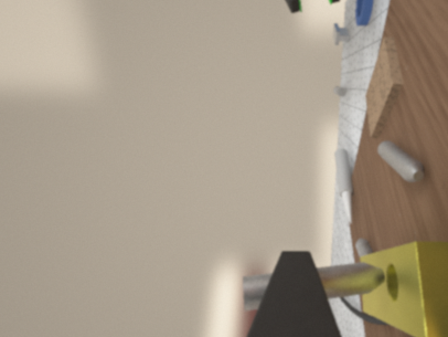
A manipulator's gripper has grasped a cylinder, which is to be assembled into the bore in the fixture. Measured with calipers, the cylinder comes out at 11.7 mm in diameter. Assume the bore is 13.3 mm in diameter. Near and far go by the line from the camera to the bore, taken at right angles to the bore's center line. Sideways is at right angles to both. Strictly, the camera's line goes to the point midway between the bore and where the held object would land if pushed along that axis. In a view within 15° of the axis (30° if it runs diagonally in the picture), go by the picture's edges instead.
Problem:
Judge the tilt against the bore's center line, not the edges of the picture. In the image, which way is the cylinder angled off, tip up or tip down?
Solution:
Tip up

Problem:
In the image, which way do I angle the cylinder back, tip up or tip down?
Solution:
Tip down

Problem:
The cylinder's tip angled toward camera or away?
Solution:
away

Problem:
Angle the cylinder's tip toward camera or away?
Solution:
toward

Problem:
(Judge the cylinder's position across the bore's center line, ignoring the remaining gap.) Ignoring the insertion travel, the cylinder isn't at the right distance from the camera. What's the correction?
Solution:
Bring it closer to the camera.

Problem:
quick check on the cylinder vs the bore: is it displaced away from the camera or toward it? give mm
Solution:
away from the camera, 3.7 mm

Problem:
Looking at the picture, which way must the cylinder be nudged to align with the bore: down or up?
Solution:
Down

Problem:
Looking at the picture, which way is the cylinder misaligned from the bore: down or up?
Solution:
Up

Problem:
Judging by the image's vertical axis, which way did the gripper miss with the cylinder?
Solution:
Up
